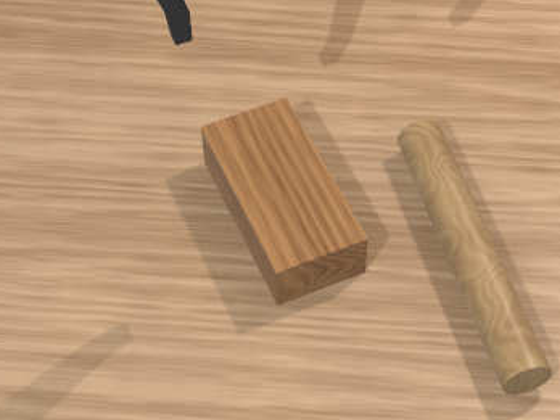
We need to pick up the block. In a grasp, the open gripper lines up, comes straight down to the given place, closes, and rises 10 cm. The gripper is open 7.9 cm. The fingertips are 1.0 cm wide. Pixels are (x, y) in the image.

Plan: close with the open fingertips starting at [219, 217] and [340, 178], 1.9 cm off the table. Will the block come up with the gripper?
Yes.
